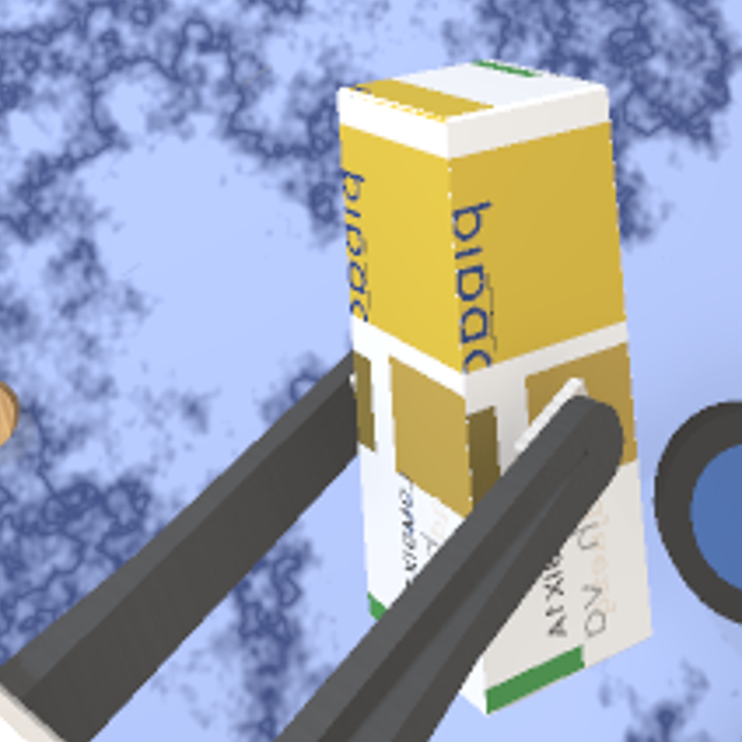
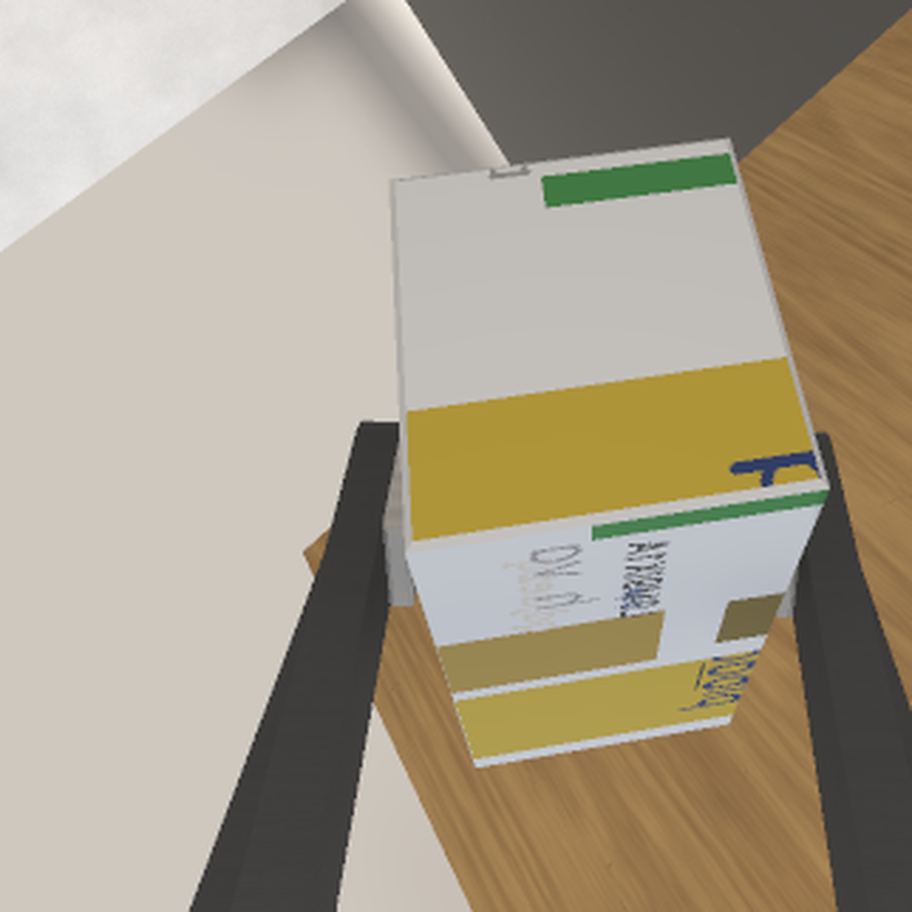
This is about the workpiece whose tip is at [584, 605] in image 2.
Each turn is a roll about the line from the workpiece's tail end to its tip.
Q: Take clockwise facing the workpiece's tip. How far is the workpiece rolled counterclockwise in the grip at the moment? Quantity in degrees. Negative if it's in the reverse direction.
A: -10

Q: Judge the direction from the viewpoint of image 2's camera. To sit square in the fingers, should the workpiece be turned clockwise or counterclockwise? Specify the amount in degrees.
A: 10 degrees clockwise
